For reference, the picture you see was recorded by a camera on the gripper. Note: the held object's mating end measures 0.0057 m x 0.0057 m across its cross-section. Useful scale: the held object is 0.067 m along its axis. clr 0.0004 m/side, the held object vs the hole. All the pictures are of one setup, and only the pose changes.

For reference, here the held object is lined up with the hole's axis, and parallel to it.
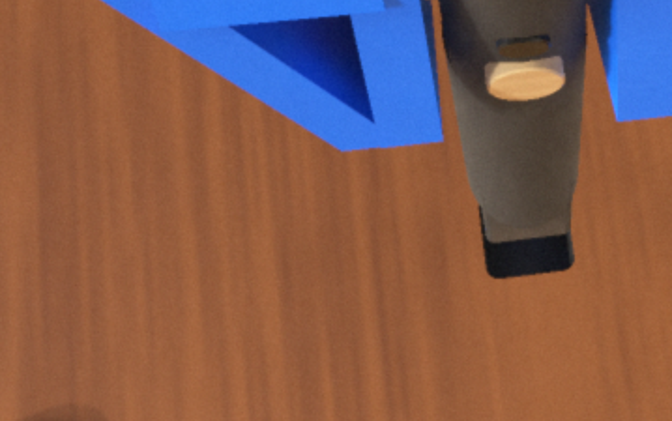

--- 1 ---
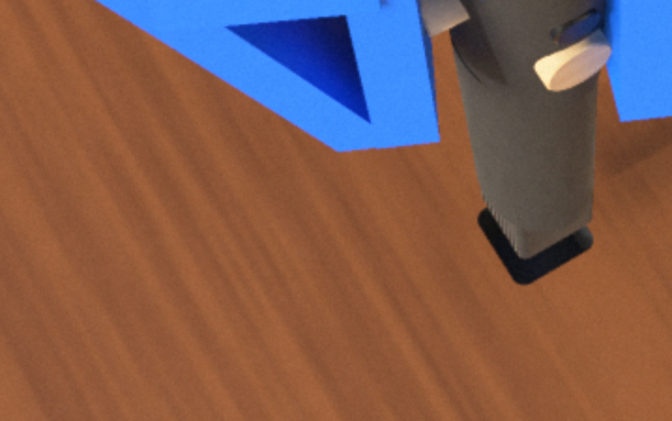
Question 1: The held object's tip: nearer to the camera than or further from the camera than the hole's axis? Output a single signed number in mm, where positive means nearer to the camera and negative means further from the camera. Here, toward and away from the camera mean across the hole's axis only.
-0.2
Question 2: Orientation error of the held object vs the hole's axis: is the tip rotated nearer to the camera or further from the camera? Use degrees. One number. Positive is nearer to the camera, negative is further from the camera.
0
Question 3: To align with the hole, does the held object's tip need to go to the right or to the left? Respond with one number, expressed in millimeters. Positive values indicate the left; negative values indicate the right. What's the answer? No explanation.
0.2

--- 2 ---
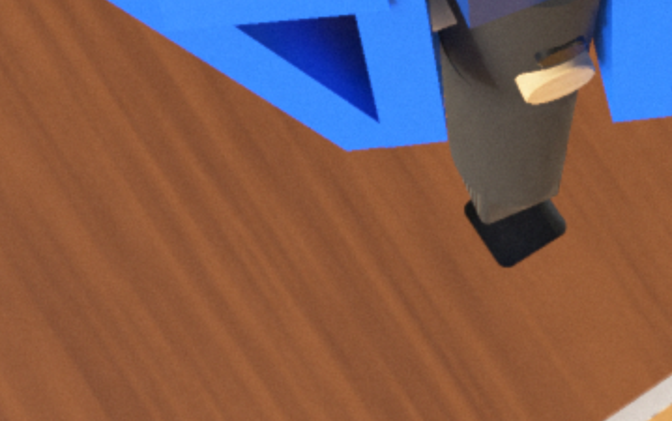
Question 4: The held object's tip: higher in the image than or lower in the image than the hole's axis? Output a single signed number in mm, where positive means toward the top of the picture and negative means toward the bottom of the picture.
-1.1
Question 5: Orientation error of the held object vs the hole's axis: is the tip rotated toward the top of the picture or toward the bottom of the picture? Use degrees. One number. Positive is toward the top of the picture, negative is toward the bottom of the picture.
0
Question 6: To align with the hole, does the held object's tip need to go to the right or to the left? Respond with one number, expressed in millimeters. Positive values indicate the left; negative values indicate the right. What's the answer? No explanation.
-0.9

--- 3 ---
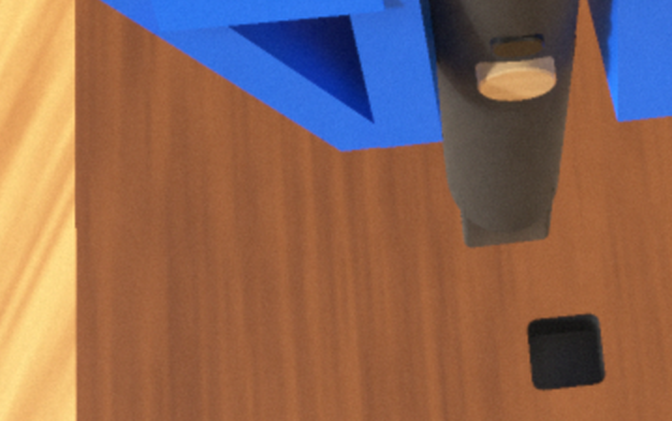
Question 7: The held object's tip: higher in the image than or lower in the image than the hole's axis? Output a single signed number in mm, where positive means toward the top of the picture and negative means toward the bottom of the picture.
4.0
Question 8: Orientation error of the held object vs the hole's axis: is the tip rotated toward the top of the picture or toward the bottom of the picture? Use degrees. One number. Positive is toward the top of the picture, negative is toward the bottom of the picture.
-1
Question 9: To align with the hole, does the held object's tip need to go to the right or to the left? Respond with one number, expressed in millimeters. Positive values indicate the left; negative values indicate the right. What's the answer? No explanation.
-4.8

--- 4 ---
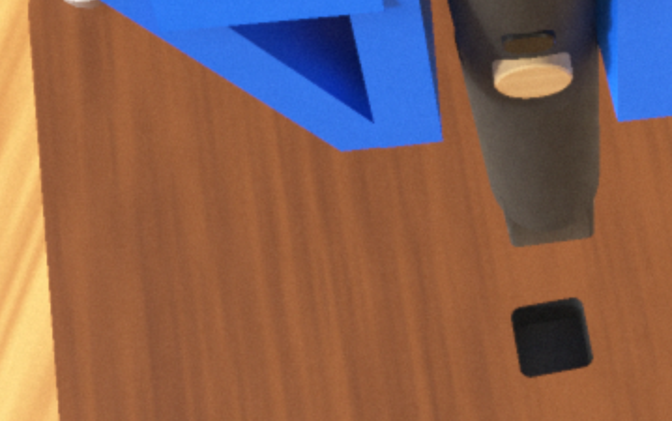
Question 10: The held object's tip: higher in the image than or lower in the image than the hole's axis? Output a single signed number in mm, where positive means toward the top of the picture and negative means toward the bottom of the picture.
2.3
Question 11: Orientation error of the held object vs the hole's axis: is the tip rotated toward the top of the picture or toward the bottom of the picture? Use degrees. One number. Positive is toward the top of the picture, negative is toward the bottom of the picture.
1
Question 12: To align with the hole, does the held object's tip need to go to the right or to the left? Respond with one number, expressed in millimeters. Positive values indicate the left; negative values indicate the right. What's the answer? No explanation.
-0.3

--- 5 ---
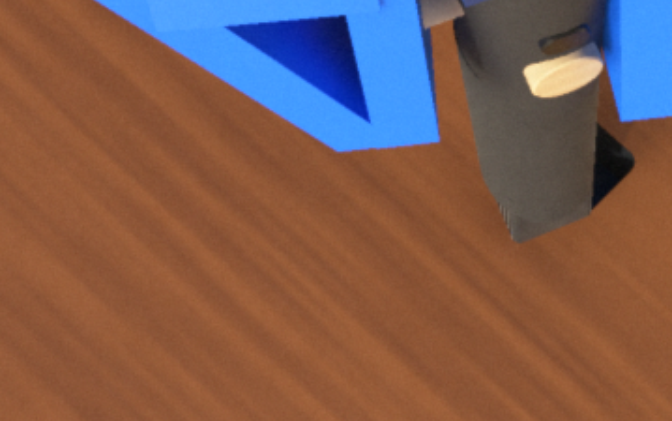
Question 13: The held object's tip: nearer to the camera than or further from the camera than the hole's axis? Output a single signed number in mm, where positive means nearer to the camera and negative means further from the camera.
2.5
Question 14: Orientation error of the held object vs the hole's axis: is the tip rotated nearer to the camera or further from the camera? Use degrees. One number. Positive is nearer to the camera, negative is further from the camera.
-1
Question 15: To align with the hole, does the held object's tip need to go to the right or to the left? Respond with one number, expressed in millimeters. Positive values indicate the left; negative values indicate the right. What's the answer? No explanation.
-2.4

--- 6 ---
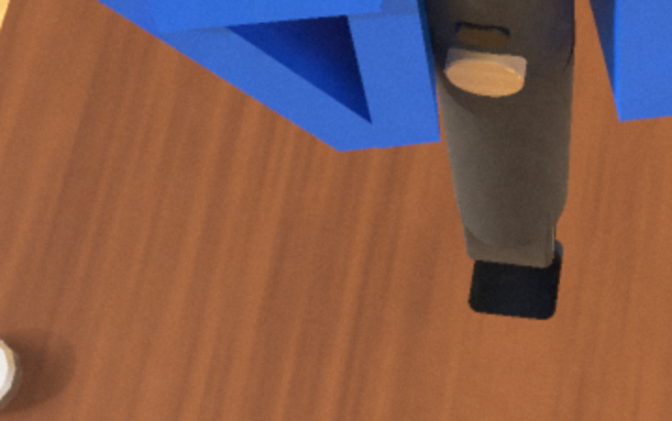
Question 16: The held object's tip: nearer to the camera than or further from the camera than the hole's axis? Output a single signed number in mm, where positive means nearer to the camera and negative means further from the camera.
-0.1
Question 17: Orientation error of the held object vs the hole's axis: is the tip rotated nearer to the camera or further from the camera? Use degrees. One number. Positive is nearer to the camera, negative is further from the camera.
0
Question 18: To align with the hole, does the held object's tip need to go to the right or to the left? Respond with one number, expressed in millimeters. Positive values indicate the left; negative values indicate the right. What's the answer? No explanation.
0.0

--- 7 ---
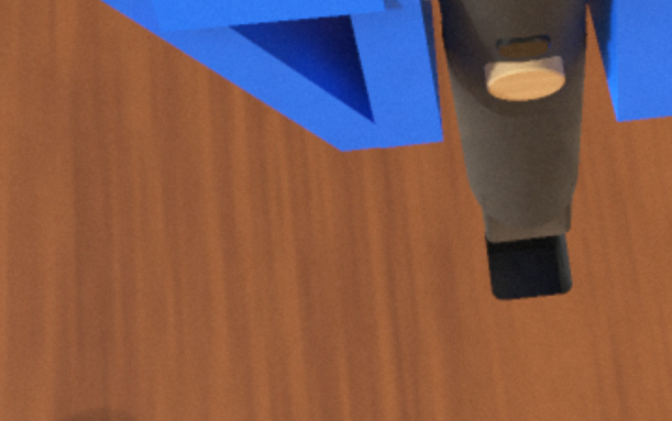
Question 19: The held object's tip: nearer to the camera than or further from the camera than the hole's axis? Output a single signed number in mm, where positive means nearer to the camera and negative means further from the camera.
1.9
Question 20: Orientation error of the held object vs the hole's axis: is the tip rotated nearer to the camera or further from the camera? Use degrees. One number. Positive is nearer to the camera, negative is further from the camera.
-5
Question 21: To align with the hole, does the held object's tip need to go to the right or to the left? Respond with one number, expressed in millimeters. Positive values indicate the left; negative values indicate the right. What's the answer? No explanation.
-1.1
